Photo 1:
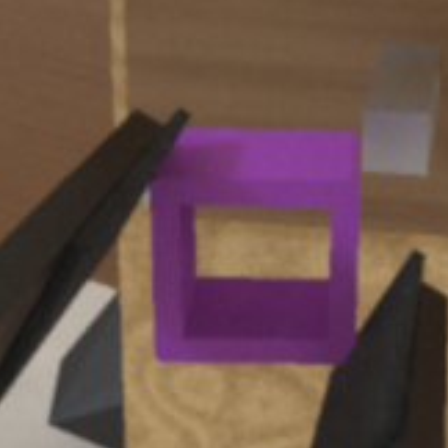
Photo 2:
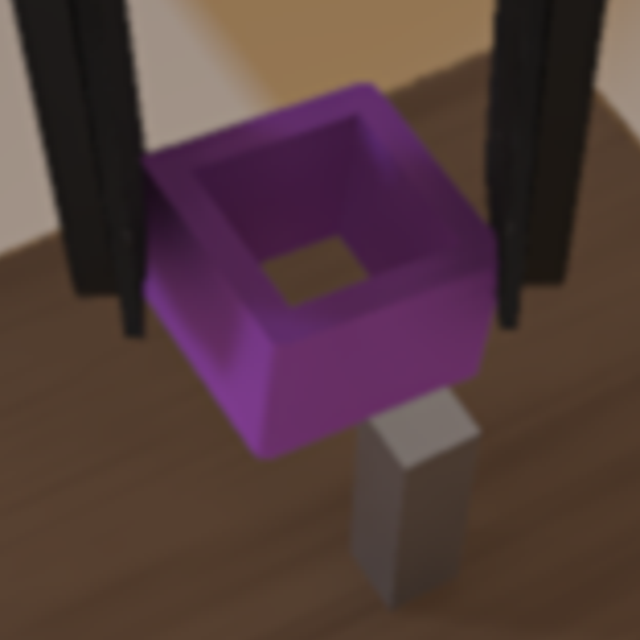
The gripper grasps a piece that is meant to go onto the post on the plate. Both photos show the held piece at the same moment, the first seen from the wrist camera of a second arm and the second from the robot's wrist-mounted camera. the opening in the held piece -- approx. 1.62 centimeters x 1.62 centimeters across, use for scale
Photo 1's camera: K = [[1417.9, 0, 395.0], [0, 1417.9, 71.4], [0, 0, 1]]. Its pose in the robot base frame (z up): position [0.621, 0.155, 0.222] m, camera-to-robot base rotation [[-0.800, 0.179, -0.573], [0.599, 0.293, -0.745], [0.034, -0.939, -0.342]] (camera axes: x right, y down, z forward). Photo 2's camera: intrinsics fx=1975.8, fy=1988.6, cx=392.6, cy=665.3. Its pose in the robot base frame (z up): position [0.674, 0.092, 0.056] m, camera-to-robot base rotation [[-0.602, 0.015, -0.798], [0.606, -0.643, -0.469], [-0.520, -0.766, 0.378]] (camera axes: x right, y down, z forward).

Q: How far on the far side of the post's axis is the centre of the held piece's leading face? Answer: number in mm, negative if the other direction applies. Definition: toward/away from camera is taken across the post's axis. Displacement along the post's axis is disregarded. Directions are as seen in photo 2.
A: -8.1
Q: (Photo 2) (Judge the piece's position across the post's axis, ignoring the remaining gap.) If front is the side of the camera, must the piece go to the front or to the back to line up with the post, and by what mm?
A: To the back, 8.1 mm.
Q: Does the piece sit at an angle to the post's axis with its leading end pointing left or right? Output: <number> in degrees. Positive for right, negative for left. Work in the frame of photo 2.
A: -5
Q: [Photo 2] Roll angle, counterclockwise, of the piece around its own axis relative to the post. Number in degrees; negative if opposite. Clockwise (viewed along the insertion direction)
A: 0
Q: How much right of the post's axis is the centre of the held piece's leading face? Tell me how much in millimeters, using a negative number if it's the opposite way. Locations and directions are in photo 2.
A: -11.0
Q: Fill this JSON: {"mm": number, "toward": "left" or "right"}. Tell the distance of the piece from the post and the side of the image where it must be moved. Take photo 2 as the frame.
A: {"mm": 11.0, "toward": "right"}
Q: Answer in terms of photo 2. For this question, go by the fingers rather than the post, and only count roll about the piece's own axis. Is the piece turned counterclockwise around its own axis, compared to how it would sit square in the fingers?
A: yes
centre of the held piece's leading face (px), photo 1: [263, 216]
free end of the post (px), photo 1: [395, 142]
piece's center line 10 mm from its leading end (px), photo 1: [258, 254]
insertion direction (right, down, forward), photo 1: [0.08, -0.34, 0.94]
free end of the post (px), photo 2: [419, 418]
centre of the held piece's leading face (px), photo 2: [307, 326]
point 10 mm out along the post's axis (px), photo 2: [426, 357]
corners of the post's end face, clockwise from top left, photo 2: [358, 404], [433, 368], [480, 432], [405, 469]
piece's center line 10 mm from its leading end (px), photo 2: [319, 246]
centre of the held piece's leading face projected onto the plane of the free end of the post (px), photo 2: [303, 478]
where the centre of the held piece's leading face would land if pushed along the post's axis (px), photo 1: [294, 139]
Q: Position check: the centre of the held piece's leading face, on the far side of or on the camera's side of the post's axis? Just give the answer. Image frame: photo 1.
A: far side
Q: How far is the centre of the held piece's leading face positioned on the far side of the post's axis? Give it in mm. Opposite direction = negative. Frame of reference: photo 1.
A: +3.9
